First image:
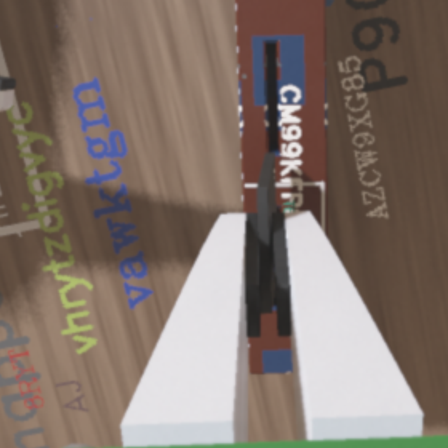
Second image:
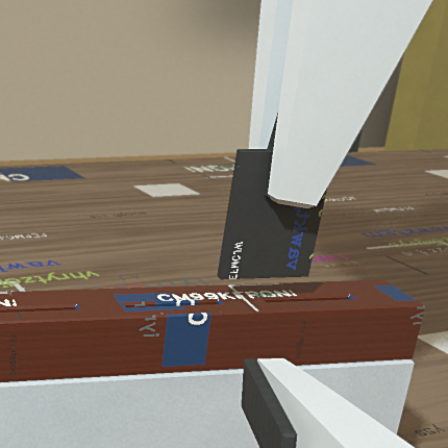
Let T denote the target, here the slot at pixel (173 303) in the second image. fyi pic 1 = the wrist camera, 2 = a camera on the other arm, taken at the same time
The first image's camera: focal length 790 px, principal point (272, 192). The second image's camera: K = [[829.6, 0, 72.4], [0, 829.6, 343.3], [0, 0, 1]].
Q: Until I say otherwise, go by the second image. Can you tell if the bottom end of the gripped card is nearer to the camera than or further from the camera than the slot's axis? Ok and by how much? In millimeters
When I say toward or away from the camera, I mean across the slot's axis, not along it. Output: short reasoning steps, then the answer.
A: Leading end at (263, 276), slot at (173, 303)
Gap along the axis ≈ 6.7 mm
Pushed straight in, it lands at (259, 301)
Its miss has a component of 12.1 px further from the camera
Scale that way ≈ 1.4 px/mm
Offset = 12.1 / 1.4 = 8.6 mm
So: Further, 8.6 mm

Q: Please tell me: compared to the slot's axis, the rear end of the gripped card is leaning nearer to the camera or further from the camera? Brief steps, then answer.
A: If it were straight, the gripped card would be seen about 71° from end-on
It's seen about 68° from end-on
Its rear end leans 71 - 68 = 3° nearer to the camera, so its leading end points further from the camera
So: Nearer

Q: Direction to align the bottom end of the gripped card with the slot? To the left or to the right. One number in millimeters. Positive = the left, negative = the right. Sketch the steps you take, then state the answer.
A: Leading end at (263, 276), slot at (173, 303)
Gap along the axis ≈ 6.7 mm
Pushed straight in, it lands at (259, 301)
Its miss has a component of 84.6 px to the right
Scale that way ≈ 4.03 px/mm
Offset = 84.6 / 4.03 = 21.0 mm
So: +21.0
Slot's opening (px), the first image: (272, 99)
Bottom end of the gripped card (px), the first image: (271, 206)
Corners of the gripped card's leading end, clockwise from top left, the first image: (265, 152), (274, 152), (278, 258), (268, 258)
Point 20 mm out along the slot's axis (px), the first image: (274, 112)
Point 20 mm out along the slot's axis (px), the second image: (182, 225)
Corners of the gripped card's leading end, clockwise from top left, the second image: (216, 276), (304, 273), (308, 276), (220, 279)
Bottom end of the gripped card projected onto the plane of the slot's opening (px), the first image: (271, 198)
